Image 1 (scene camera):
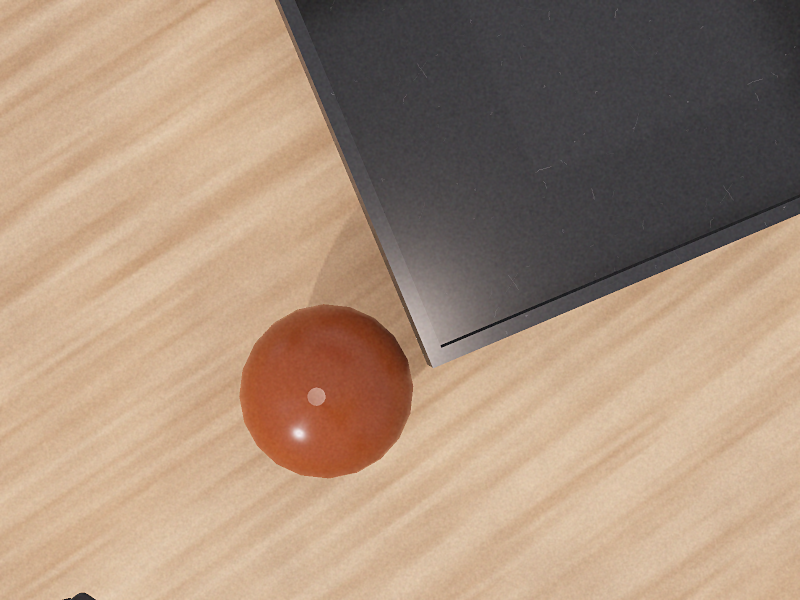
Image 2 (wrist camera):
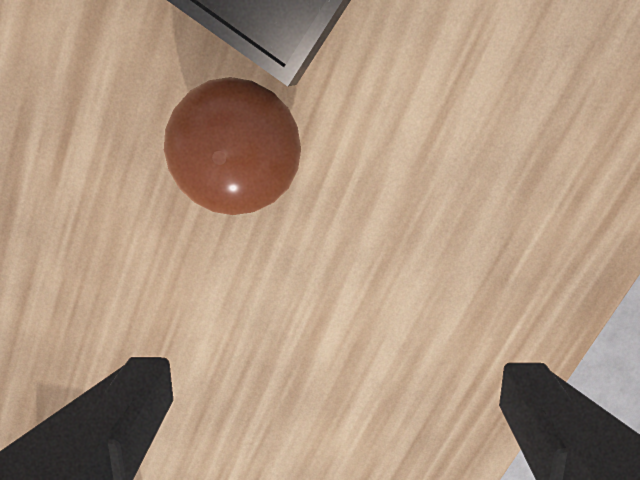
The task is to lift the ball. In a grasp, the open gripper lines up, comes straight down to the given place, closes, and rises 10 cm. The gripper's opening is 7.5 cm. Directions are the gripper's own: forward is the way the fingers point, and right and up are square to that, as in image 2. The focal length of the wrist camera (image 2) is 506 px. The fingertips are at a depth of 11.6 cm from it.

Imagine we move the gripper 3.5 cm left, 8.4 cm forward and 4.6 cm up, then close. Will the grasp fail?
No
